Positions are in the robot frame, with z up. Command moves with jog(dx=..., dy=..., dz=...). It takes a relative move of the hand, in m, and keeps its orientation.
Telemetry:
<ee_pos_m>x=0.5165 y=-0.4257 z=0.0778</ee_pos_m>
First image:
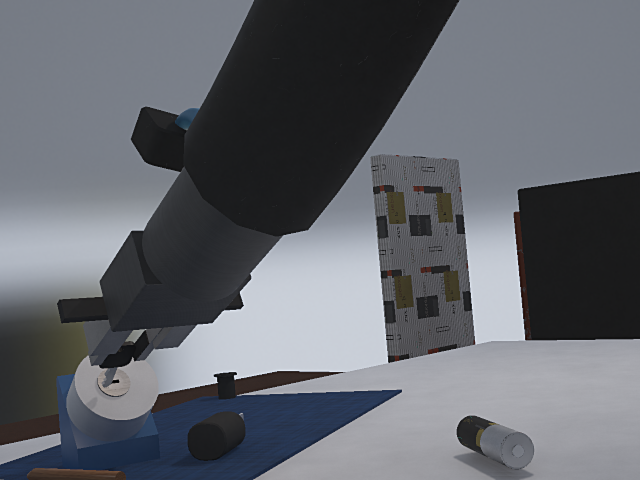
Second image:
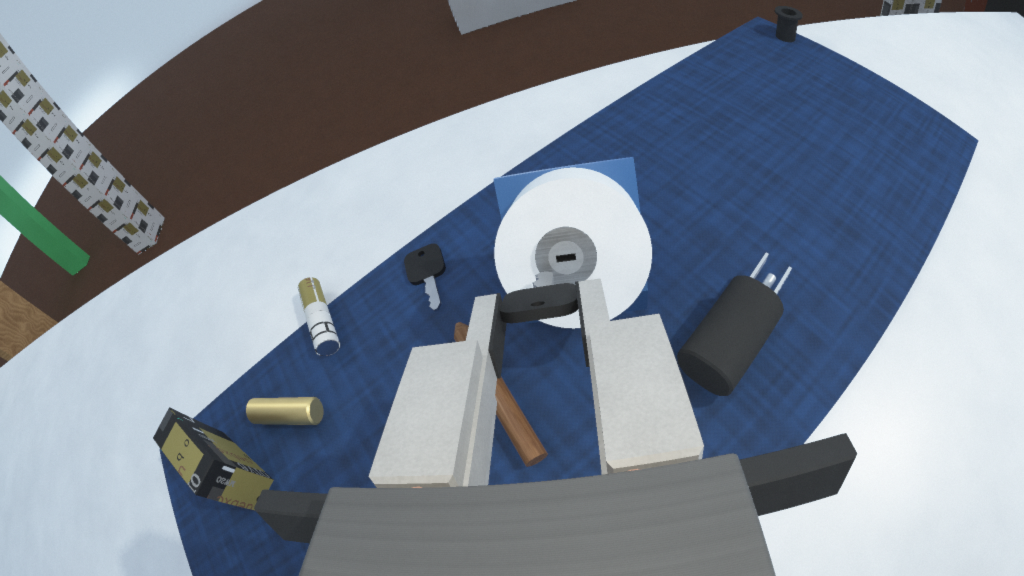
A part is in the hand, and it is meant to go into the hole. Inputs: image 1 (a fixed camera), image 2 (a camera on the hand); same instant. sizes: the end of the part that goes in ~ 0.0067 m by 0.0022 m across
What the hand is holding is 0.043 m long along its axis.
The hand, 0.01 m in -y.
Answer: jog(dx=0.0000, dy=-0.0100, dz=0.0000)
